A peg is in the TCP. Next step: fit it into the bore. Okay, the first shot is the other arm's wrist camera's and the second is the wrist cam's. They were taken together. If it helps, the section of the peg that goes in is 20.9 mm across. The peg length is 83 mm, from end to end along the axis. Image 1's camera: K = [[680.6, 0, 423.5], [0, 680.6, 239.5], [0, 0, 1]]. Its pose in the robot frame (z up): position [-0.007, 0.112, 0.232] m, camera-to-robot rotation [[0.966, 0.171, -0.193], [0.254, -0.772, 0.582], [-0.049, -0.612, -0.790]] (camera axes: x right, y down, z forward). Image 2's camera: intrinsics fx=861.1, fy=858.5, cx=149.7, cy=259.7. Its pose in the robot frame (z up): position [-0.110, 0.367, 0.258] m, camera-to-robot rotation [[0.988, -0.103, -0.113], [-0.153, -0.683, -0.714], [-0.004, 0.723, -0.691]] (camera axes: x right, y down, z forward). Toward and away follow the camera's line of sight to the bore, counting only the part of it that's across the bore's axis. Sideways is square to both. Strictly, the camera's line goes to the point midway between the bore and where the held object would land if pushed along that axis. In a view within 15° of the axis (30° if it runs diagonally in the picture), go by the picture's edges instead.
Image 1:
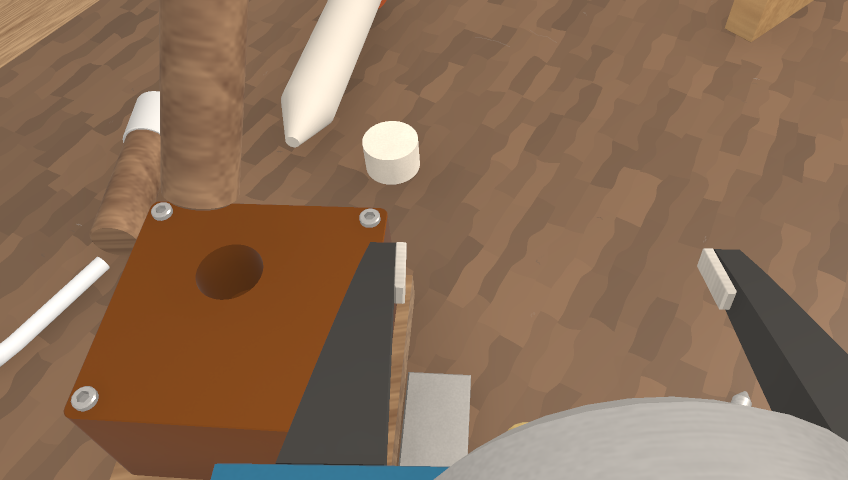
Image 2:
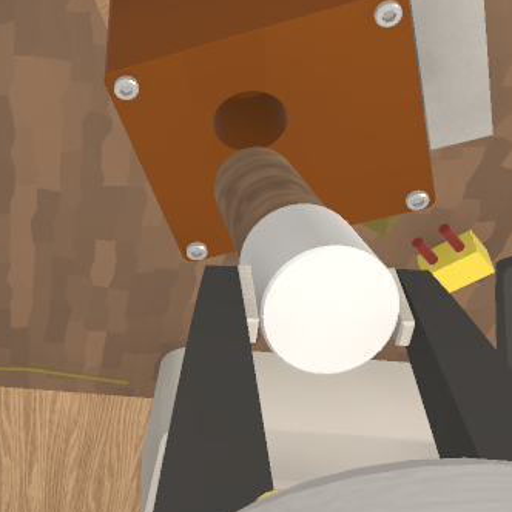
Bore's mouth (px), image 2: (250, 121)
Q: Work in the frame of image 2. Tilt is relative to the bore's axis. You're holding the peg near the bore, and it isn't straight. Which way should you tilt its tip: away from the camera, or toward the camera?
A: toward
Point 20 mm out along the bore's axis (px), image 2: (255, 167)
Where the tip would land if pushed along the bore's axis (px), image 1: (231, 261)
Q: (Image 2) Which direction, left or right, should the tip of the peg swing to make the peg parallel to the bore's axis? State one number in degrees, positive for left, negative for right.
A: -7
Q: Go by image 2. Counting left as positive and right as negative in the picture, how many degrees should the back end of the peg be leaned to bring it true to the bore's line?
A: 7°
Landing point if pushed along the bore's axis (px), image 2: (245, 111)
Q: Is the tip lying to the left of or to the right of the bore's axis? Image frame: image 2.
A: Left
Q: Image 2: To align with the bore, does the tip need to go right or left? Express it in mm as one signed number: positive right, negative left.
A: +1.0
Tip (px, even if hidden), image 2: (254, 186)
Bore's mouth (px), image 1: (229, 271)
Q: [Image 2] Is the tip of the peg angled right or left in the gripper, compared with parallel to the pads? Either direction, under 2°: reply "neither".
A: neither
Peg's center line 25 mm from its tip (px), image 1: (202, 110)
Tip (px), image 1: (200, 194)
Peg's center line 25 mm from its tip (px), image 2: (270, 213)
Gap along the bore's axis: 31.7 mm
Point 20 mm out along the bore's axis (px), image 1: (210, 231)
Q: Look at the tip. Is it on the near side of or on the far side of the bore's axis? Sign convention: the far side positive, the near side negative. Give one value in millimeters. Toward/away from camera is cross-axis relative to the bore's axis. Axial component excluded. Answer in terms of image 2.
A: -3.8
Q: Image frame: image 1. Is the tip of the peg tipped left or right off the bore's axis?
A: Left
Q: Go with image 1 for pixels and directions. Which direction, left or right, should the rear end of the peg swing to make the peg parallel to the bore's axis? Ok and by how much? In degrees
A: Left, 22°
